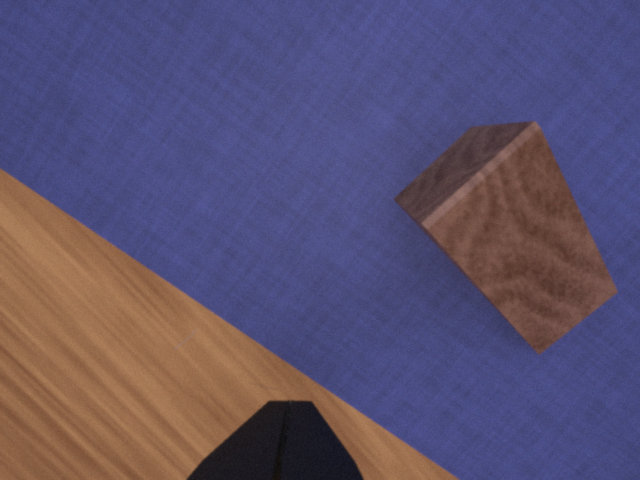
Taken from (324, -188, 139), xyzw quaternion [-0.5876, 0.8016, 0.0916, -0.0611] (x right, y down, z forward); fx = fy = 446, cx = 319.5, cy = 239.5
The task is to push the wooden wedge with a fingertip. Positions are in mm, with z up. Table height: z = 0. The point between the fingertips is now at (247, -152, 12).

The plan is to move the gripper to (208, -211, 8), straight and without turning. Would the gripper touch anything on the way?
No.

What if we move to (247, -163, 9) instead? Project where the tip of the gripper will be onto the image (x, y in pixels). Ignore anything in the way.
(324, 396)

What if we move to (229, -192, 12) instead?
(426, 425)

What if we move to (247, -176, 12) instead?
(363, 390)
